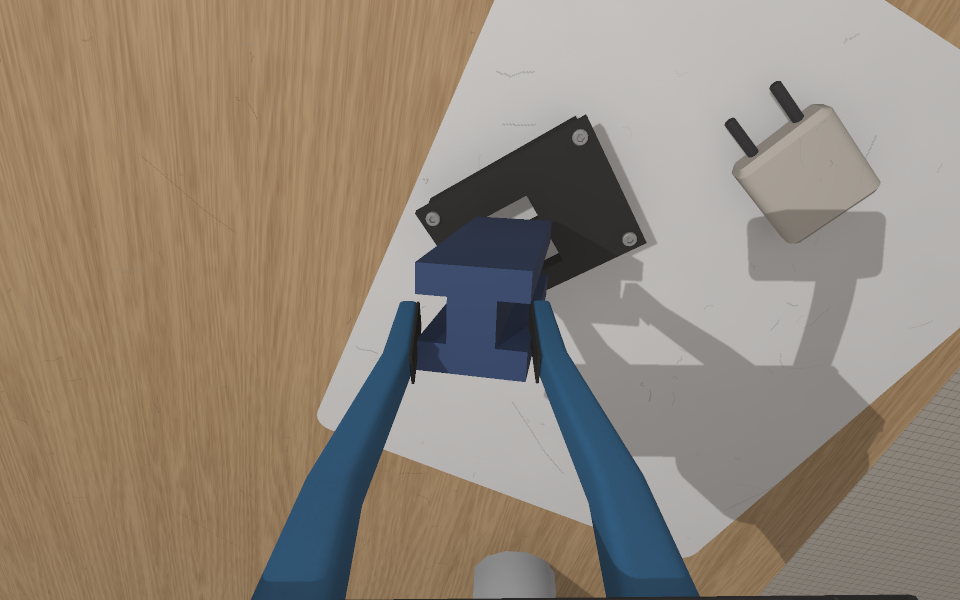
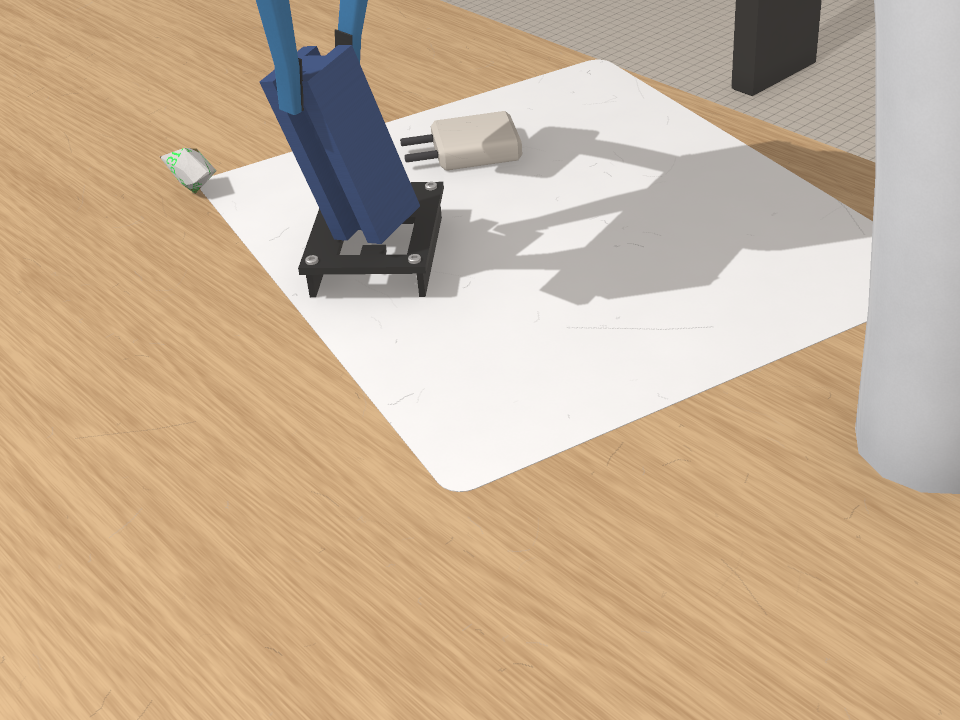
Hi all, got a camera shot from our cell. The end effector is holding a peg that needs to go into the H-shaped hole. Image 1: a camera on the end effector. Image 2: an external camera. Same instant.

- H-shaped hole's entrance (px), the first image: (510, 246)
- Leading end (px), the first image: (511, 255)
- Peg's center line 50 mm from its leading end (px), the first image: (491, 288)
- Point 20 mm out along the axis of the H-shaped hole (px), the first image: (510, 268)
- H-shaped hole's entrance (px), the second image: (376, 235)
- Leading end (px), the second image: (377, 222)
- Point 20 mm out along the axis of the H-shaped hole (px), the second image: (371, 198)
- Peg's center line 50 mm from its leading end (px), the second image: (335, 130)
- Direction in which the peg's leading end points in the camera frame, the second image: [0.33, 0.77, 0.55]
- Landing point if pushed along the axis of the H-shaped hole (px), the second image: (378, 235)
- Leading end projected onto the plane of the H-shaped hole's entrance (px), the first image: (511, 248)

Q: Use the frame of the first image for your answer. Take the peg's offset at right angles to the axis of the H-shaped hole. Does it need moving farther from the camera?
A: No.

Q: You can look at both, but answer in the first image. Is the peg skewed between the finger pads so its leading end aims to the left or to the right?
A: Right

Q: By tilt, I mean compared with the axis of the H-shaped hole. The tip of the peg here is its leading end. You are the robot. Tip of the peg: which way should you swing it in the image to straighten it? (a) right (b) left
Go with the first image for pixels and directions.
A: b

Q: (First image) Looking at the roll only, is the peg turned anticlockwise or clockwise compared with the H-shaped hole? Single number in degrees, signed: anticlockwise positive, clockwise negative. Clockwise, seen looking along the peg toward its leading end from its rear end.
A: -31

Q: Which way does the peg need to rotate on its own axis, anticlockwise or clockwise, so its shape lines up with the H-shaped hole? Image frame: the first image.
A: Anticlockwise

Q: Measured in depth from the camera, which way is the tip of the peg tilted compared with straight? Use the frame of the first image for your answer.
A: Away from the camera
